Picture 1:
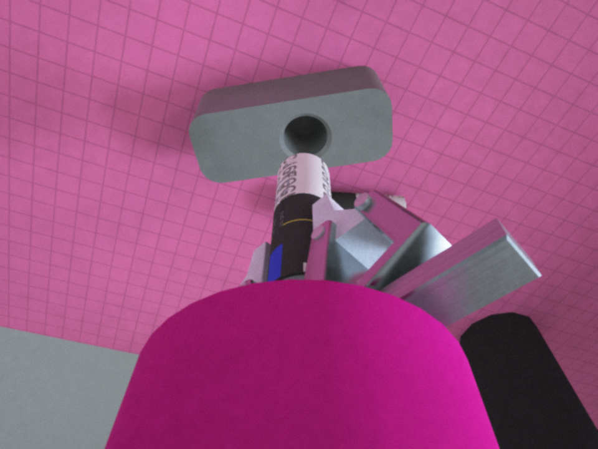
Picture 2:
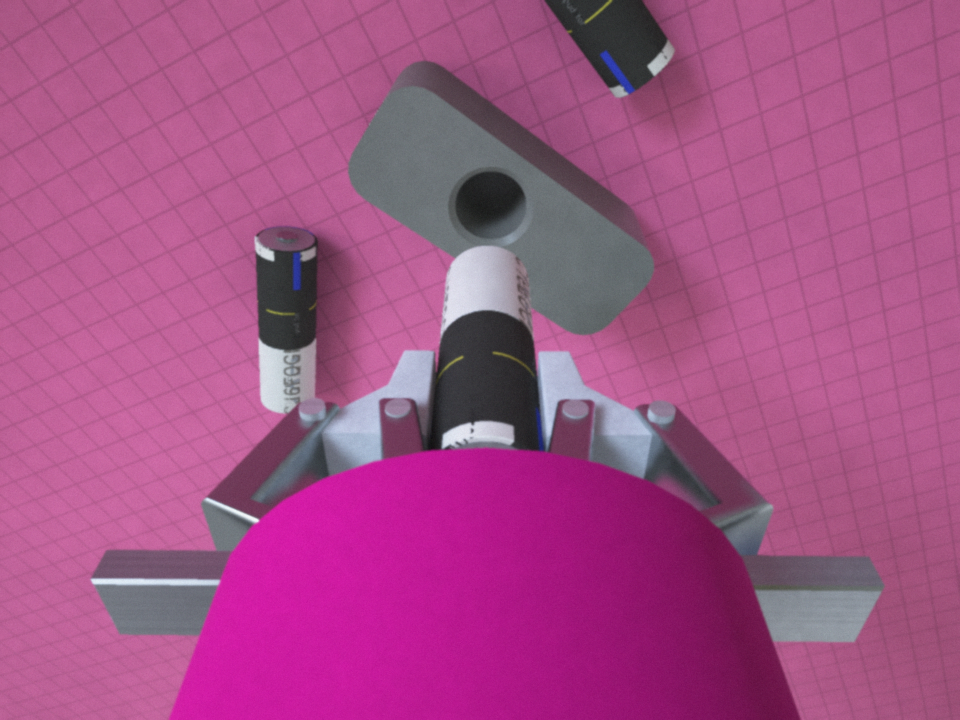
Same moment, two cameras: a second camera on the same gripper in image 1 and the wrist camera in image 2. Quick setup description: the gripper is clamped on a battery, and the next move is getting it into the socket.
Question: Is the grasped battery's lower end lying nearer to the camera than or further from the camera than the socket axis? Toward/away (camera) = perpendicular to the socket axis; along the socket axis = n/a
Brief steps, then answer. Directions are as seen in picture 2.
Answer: Picture 2: leading end at (487, 282), socket at (490, 208)
Picture 1: leading end at (303, 175), socket at (305, 138)
Let g be the gap along the axis, d the offset away from picture 2's camera, and s the offset to the right in picture 2
s ≈ 0.1 mm
In picture 2 it looks 18.3 mm out along the axis: 0.37 g + 0.93 d = 18.3
In picture 1 it looks 14.8 mm out along the axis: 0.43 g - 0.73 d + 0.53 s = 14.8
Solving: g = 40.4 mm, d = 3.6 mm
Final answer: Further

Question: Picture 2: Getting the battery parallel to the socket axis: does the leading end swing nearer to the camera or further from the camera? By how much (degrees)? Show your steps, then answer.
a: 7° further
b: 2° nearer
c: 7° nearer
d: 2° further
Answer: If it were straight, the battery would be seen about 28° from end-on
It's seen about 30° from end-on
Its tail end leans 30 - 28 = 2° further from the camera, so its leading end points nearer to the camera
Final answer: d

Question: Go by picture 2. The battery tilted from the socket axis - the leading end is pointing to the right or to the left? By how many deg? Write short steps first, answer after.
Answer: Leading end at (487, 282)
50 mm back along its center line: (486, 408)
If it were straight, that would be at (481, 401)
The difference has a component of 5.5 px to the right
At about 5.09 px/mm, that's 5.5 / 5.09 = 1.1 mm
Its tail end leans asin(1.1 / 50) = 1° that way, so its leading end points to the left
Final answer: 1° left
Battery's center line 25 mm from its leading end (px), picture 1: (303, 210)
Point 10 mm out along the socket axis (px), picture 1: (306, 147)
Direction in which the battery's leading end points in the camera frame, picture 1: [0.01, -0.59, 0.81]
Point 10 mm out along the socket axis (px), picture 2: (490, 221)
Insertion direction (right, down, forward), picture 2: [0.03, -0.56, 0.83]
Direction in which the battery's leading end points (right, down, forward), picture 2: [0.01, -0.59, 0.81]
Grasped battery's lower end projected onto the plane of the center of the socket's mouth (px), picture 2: (490, 220)
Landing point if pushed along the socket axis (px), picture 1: (300, 133)
